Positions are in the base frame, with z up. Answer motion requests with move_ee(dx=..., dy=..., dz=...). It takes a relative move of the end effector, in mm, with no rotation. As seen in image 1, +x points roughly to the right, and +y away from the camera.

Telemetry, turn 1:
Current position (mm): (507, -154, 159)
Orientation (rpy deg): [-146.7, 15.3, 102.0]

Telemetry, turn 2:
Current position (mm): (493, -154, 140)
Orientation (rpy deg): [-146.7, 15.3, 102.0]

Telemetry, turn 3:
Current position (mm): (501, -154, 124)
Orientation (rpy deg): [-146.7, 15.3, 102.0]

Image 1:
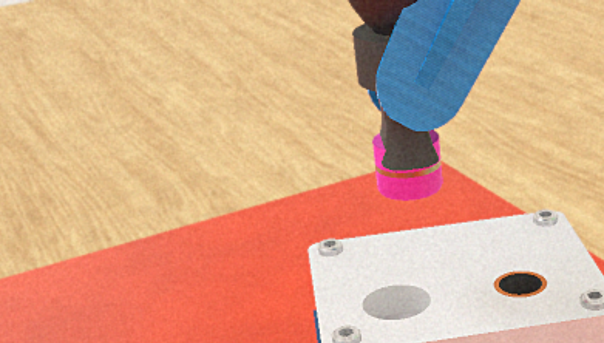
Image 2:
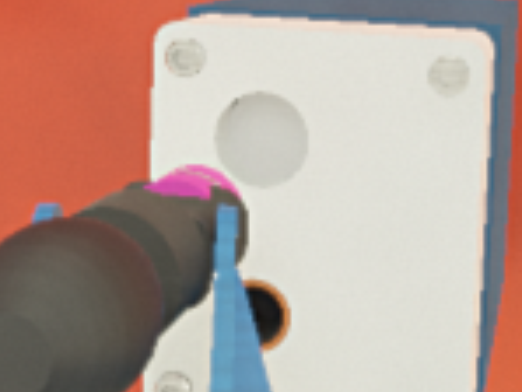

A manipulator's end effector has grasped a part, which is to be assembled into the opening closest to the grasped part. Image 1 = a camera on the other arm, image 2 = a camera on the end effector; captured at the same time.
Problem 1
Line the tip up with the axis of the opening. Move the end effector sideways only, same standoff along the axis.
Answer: move_ee(dx=-6, dy=0, dz=0)
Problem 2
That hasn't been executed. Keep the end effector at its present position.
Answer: move_ee(dx=0, dy=0, dz=0)
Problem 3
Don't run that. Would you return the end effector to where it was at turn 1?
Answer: move_ee(dx=6, dy=0, dz=35)
